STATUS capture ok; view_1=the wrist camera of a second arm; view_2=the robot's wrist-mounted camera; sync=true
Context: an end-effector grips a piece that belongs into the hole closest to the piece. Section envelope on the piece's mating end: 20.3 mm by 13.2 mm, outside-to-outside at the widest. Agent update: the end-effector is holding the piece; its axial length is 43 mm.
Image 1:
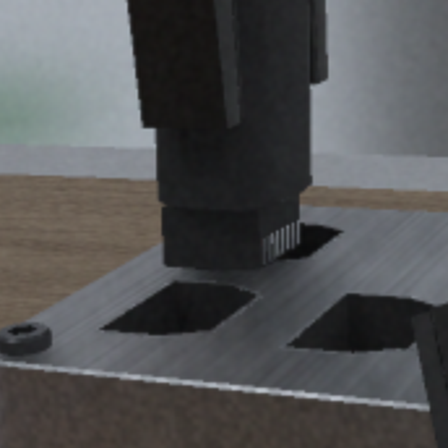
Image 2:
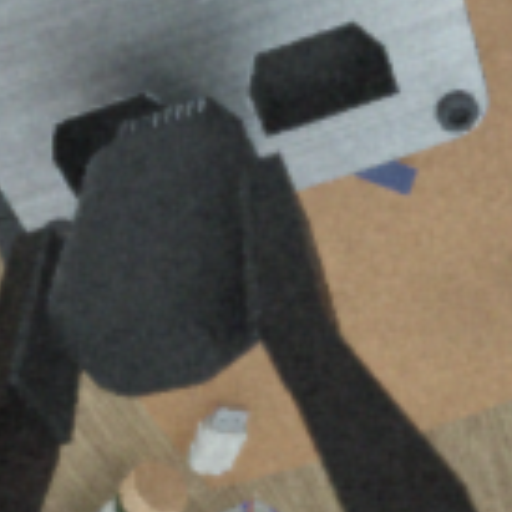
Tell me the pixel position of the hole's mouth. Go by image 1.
(282, 241)
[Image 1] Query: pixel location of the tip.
(237, 253)
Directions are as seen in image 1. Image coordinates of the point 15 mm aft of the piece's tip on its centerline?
(235, 148)
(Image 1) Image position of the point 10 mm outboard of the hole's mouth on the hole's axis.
(278, 174)
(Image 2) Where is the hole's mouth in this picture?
(117, 145)
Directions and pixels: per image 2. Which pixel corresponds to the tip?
(180, 145)
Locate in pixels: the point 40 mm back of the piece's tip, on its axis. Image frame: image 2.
(152, 340)
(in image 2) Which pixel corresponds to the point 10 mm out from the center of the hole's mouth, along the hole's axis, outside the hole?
(110, 184)
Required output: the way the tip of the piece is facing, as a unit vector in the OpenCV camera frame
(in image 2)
[0.06, -0.46, 0.89]
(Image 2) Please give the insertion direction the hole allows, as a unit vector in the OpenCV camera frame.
[0.01, -0.46, 0.89]
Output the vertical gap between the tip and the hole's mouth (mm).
1 mm
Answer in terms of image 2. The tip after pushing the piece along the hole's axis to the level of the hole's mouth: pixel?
(180, 142)
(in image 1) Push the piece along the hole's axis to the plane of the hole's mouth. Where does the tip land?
(237, 257)
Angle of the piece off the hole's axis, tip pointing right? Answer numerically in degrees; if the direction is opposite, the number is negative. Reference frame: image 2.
+2.8
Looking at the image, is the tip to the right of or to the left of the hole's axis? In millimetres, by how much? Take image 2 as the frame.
Right, 9 mm
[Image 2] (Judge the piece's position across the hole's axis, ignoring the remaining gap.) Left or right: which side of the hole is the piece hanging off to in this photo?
right
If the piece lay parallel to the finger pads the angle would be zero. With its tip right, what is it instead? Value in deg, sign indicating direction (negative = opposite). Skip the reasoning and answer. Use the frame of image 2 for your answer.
+3.1
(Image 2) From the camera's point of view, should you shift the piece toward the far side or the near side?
The far side
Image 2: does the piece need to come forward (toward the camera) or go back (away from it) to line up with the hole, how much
back, 2 mm
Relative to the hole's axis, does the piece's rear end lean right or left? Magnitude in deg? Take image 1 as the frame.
Right, 2.2 degrees
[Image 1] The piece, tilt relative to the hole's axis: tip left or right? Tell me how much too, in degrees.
Left, 2.2 degrees
